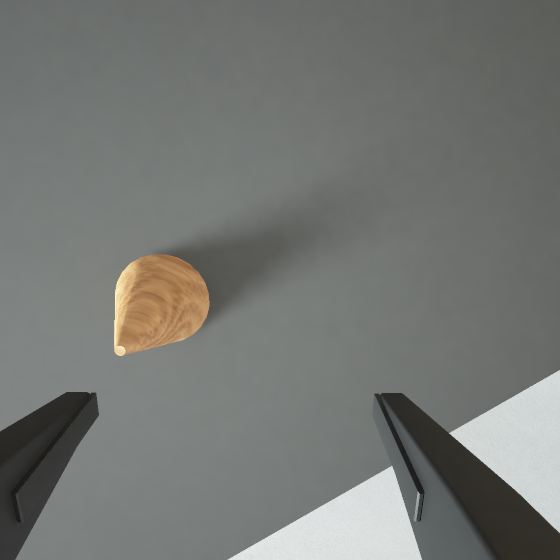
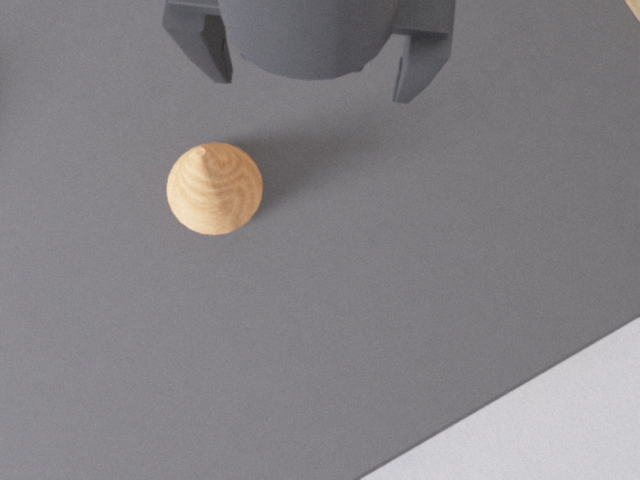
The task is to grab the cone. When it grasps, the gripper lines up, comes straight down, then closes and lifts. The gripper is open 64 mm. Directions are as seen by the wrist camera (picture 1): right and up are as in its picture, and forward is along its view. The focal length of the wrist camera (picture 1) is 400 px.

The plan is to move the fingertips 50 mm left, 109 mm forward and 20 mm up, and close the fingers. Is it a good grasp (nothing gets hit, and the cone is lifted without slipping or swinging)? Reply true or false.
true

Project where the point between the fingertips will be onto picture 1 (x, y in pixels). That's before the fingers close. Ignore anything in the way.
(160, 298)

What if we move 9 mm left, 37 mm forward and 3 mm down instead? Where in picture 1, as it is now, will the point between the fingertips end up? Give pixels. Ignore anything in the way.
(221, 377)

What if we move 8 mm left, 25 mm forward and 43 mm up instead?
(216, 232)

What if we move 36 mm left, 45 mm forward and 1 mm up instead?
(145, 359)

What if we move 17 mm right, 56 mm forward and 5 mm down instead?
(298, 371)

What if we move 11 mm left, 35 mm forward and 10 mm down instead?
(213, 400)

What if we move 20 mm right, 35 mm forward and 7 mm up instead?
(311, 348)

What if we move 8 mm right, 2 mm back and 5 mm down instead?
(270, 430)
